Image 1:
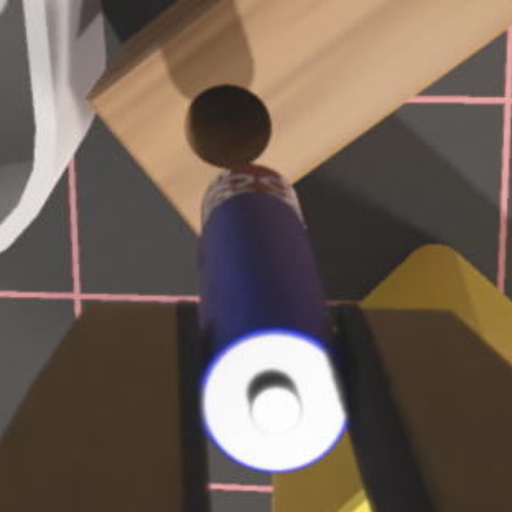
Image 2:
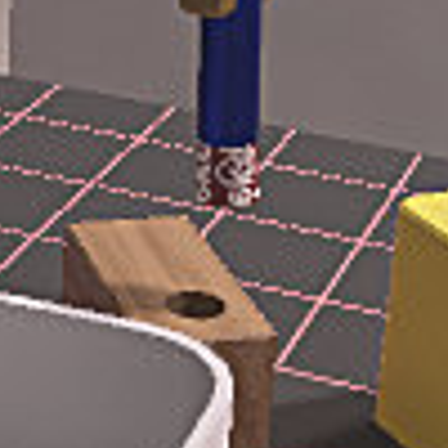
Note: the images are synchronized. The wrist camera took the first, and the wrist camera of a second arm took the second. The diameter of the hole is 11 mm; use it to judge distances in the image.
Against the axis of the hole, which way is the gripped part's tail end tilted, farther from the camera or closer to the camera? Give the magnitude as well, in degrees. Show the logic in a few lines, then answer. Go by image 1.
Tip at x=249, y=210
30 mm back along its center line: x=264, y=320
If it were straight, that would be at x=234, y=349
The difference has a component of 32.3 px closer to the camera
At about 11.35 px/mm, that's 32.3 / 11.35 = 2.8 mm
Its tail end leans asin(2.8 / 30) = 5° that way, so its tip points farther from the camera
Answer: closer, 5°

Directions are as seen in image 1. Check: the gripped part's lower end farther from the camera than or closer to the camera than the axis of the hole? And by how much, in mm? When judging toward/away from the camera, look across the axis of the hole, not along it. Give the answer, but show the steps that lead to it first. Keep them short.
Image 1: tip at x=249, y=210, hole at x=227, y=127
Image 2: tip at x=226, y=199, hole at x=195, y=305
Let g be the gap along the axis, d the offset away from image 1's camera, and s the offset to the right in image 1
s ≈ 3.9 mm
In image 1 it looks 8.2 mm out along the axis: 0.31 g + 0.95 d - 0.04 s = 8.2
In image 2 it looks 18.5 mm out along the axis: 0.89 g - 0.2 d + 0.4 s = 18.5
Solving: g = 19.6 mm, d = 2.4 mm
Answer: farther, 2.4 mm

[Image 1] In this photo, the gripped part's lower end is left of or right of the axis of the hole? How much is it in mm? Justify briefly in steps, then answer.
Tip at x=249, y=210, hole at x=227, y=127
Gap along the axis ≈ 19.5 mm
Pushed straight in, it lands at x=255, y=151
Its miss has a component of 31.6 px right
Scale that way ≈ 8.03 px/mm
Offset = 31.6 / 8.03 = 3.9 mm
Answer: right, 3.9 mm
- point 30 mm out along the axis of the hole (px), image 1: x=209, y=219
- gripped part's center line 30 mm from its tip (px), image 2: x=230, y=30
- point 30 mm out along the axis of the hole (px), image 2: x=207, y=147
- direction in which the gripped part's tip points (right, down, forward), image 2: [0.01, 0.97, 0.25]
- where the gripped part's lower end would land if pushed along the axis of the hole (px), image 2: x=218, y=300

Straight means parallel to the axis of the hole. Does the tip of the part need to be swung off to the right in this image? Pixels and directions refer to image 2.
No.

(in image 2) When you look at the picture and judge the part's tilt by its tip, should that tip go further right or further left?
The tip should go further left.
